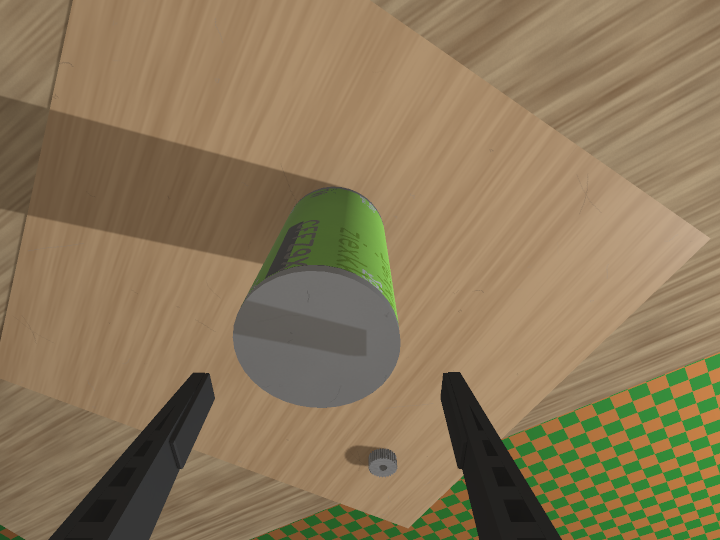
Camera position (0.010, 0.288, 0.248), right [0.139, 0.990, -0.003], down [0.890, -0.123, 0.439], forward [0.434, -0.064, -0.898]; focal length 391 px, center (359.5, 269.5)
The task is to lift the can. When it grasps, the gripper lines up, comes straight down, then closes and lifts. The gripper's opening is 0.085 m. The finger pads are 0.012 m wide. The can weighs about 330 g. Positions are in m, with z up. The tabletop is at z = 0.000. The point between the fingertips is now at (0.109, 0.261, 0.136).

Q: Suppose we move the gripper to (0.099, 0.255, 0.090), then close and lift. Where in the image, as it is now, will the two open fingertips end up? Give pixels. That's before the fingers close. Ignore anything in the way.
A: (226, 300) and (409, 300)

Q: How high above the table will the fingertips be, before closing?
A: 0.090 m

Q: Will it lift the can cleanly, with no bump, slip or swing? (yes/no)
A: yes

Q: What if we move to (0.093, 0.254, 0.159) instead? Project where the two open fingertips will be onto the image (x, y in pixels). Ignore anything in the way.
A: (145, 400) and (428, 399)
